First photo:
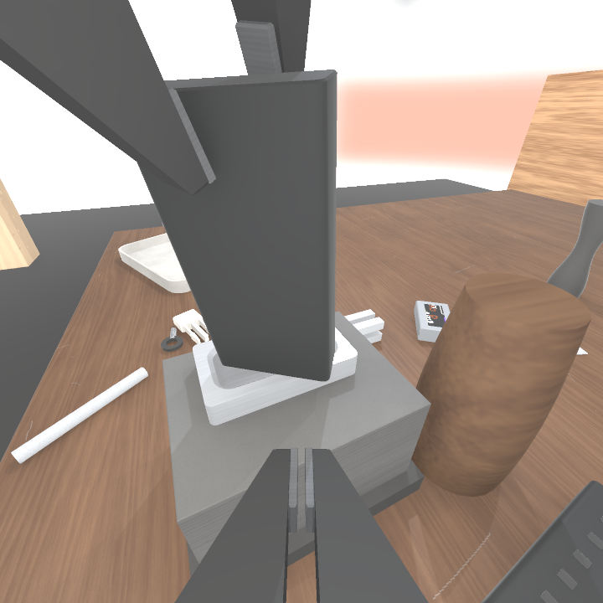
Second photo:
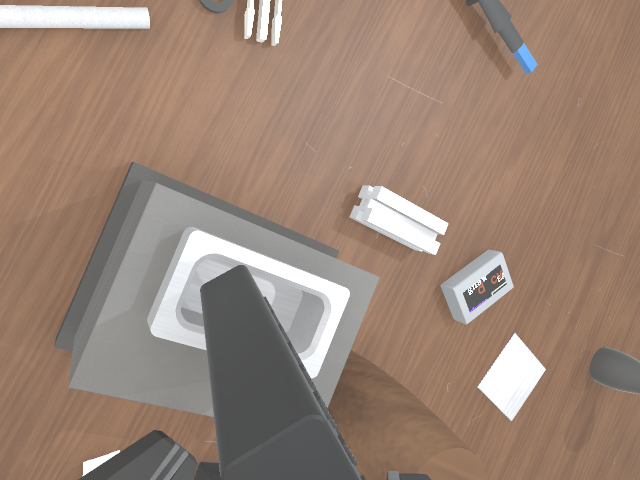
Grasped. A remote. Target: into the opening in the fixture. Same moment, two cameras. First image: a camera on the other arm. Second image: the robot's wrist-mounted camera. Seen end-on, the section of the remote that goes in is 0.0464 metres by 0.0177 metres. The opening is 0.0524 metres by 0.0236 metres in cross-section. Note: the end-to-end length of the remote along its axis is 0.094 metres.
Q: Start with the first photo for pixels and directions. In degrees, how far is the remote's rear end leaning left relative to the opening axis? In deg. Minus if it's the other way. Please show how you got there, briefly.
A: Tip at (278, 356)
50 mm back along its center line: (258, 258)
If it were straight, that would be at (271, 245)
The difference has a component of 13.6 px left
At about 3.13 px/mm, that's 13.6 / 3.13 = 4.3 mm
Its rear end leans asin(4.3 / 50) = 5° that way, so its tip points right
So: 5
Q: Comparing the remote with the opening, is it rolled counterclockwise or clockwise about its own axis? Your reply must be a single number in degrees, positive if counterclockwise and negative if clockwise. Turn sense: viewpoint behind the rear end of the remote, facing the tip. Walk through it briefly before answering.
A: Across its tip, its midline runs from (228, 349) to (331, 364)
Matched to the opening, that would run from (226, 378) to (325, 337)
So it's rolled about 38° clockwise
So: -38
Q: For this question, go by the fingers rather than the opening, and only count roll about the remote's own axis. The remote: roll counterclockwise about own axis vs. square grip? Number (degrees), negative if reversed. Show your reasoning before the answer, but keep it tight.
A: Across its tip, its midline runs from (228, 349) to (331, 364)
Square in the fingers, that would run from (242, 333) to (321, 384)
So it's rolled about 26° counterclockwise
So: 26
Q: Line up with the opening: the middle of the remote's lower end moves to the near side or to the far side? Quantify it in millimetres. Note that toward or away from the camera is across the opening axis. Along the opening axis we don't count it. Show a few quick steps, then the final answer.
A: The first photo: tip at (278, 356), opening at (274, 350)
The second photo: tip at (252, 329), opening at (259, 310)
Let g be the gap along the axis, d the offset away from the first photo's camera, and s the offset to the right in the first photo
s ≈ 1.6 mm
In the first photo it looks -2.8 mm out along the axis: 0.74 g + 0.67 d - 0.01 s = -2.8
In the second photo it looks 6.6 mm across the axis (down is positive): -1.0 d - 0.03 s = 6.6
Solving: g = 2.3 mm, d = -6.6 mm
So: Far side, 6.6 mm
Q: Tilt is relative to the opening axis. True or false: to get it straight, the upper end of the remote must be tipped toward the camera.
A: False
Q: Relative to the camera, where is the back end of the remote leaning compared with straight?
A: Toward the camera
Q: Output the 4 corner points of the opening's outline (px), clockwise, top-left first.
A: (209, 350), (314, 321), (338, 349), (220, 388)
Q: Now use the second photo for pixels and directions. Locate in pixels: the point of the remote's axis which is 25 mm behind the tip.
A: (264, 360)
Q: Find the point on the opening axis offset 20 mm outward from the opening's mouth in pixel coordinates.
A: (279, 326)
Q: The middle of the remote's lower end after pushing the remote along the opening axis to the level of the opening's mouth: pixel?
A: (250, 327)
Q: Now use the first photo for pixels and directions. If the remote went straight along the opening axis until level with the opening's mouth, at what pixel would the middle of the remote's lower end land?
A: (278, 360)
